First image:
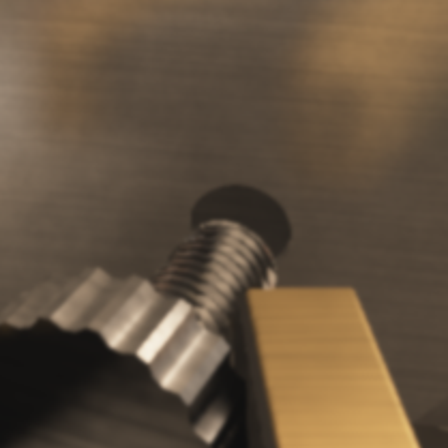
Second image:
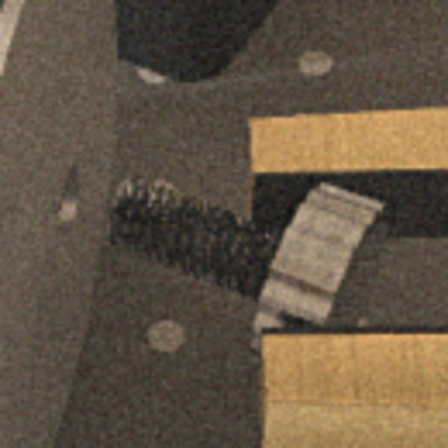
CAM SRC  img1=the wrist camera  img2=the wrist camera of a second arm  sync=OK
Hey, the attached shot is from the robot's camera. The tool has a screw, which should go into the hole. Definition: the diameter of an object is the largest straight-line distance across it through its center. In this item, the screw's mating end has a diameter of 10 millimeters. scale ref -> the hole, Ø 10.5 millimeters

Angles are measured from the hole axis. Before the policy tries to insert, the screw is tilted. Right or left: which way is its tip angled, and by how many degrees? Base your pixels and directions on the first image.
Right, 15 degrees

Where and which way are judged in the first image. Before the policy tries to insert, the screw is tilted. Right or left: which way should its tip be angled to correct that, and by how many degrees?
Left, 15 degrees

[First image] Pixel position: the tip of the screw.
(230, 264)

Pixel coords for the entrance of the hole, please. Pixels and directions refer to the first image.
(239, 231)

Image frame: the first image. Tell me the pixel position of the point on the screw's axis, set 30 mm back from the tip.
(88, 443)

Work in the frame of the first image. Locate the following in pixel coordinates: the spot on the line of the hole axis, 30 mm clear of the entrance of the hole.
(199, 414)

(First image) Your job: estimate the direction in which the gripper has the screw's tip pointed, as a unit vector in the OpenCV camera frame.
[0.46, -0.30, 0.84]

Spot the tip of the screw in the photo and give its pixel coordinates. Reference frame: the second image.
(120, 209)

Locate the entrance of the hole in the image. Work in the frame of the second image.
(69, 202)

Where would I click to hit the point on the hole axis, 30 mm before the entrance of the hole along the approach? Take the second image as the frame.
(299, 235)

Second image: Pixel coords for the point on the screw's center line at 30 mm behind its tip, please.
(337, 291)

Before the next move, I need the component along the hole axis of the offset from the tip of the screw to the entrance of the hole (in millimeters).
6.9 mm

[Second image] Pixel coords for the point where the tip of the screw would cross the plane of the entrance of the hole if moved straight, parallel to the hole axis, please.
(69, 202)

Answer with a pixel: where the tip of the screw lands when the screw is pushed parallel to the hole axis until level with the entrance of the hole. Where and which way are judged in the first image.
(238, 229)

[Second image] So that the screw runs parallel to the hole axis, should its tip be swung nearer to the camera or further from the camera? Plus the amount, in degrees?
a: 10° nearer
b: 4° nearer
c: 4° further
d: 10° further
a

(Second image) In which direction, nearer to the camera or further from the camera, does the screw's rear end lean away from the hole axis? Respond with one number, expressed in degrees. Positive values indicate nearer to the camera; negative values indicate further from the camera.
+10
